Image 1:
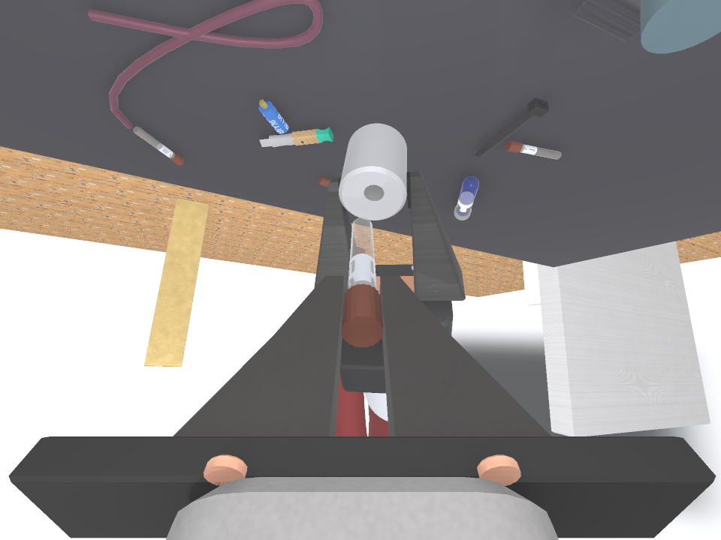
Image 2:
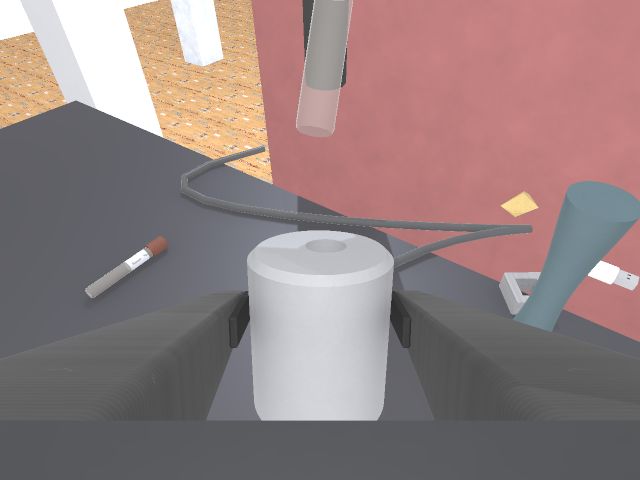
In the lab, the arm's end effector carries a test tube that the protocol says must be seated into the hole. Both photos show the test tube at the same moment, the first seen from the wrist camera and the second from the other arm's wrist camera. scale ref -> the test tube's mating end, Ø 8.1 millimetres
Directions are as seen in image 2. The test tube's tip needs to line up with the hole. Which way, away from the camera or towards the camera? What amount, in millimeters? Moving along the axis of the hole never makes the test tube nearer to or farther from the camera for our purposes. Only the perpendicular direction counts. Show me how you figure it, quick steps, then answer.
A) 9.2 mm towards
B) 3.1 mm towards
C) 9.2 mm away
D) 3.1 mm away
Image 2: tip at [314, 131], hole at [325, 245]
Image 1: tip at [362, 225], hole at [373, 193]
Let g be the gap along the axis, d the offset away from image 2's camera, and s the offset to the right in image 2
s ≈ -2.7 mm
In image 2 it looks 23.5 mm out along the axis: 0.95 g + 0.33 d + 0.01 s = 23.5
In image 1 it looks 13.0 mm out along the axis: 0.63 g - 0.76 d - 0.16 s = 13.0
Solving: g = 23.7 mm, d = 3.1 mm
Answer: B

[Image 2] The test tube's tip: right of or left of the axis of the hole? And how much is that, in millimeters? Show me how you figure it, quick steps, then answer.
Tip at [314, 131], hole at [325, 245]
Gap along the axis ≈ 23.8 mm
Pushed straight in, it lands at [313, 240]
Its miss has a component of 12.0 px left
Scale that way ≈ 4.51 px/mm
Offset = 12.0 / 4.51 = 2.7 mm
Answer: Left, 2.7 mm

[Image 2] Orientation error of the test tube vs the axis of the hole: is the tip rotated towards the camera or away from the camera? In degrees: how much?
Towards, 19 degrees

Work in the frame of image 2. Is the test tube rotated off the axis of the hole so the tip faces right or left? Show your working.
Tip at [314, 131]
20 mm back along its center line: [328, 37]
If it were straight, that would be at [314, 23]
The difference has a component of 13.5 px right
At about 5.0 px/mm, that's 13.5 / 5.0 = 2.7 mm
Its tail end leans asin(2.7 / 20) = 8° that way, so its tip points left
Answer: Left
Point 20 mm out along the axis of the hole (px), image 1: [370, 224]
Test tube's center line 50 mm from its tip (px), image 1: [362, 302]
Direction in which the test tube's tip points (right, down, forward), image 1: [0.00, -0.52, 0.85]
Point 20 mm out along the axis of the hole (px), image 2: [327, 152]
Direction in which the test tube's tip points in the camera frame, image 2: [-0.14, 0.99, -0.02]
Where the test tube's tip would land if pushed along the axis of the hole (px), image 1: [367, 187]
